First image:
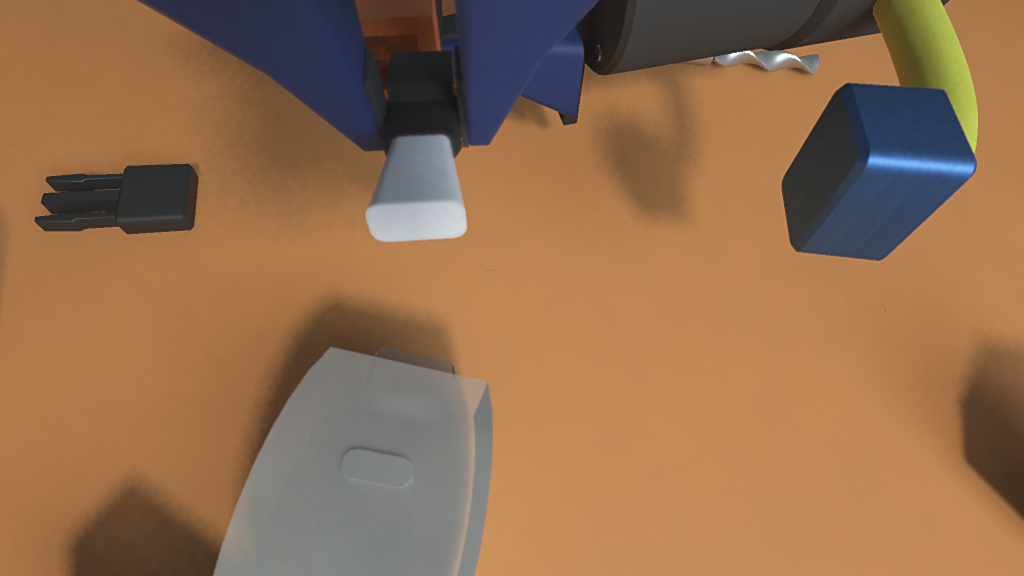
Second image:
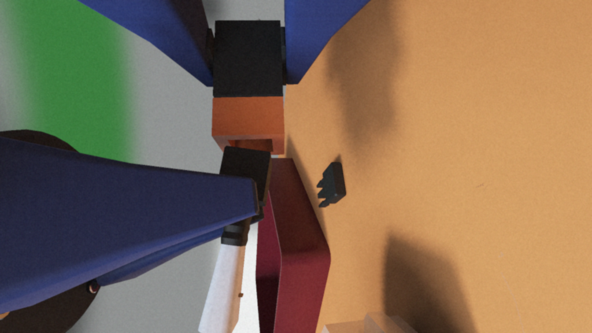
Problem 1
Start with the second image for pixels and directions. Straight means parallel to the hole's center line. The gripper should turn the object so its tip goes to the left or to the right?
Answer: So the tip goes to the left.
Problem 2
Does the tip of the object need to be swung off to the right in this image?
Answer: No.
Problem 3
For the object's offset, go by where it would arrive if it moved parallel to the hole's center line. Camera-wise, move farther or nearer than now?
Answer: Farther
